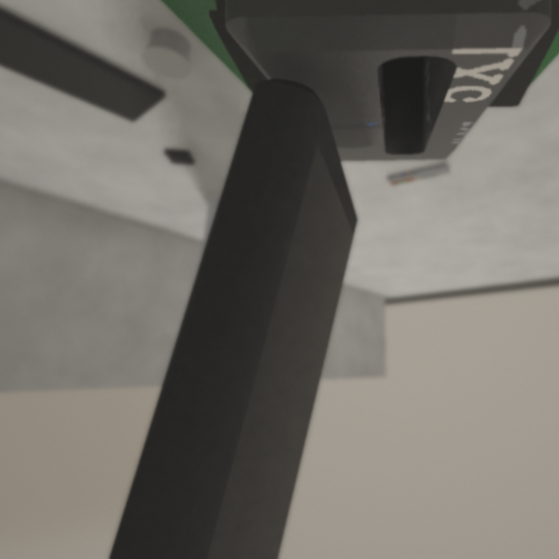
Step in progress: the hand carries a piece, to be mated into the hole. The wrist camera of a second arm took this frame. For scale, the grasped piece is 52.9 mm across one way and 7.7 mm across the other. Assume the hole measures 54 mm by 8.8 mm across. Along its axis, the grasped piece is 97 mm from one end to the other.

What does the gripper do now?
Swing the piece's back end 14 degrees right and 13 degrees away from the camera, pivoting on its tip. Shift the piece 1.39 cm right and 0.10 cm away from the camera. Then push it straight in.

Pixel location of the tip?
(325, 171)

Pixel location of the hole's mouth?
(408, 124)

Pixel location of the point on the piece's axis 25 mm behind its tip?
(286, 324)

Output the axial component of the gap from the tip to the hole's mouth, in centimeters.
0.78 cm

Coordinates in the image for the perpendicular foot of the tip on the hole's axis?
(409, 171)

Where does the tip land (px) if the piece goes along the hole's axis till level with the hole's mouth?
(324, 123)
